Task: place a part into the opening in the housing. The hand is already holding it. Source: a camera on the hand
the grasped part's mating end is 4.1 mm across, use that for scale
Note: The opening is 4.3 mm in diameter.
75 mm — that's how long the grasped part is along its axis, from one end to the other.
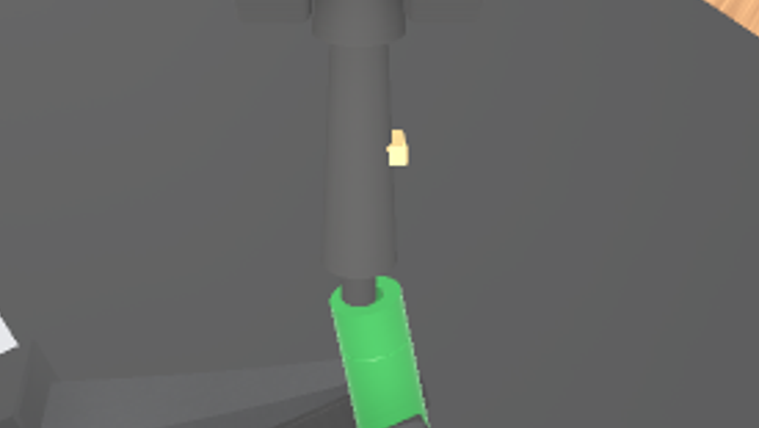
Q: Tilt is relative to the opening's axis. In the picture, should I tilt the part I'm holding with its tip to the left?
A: No

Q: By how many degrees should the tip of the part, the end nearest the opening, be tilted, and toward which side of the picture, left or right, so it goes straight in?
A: 11° to the right

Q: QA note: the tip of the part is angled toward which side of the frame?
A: Left

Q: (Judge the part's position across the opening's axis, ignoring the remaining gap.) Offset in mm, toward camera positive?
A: 7.0 mm

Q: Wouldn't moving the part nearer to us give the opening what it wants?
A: No

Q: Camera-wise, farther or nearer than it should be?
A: Nearer
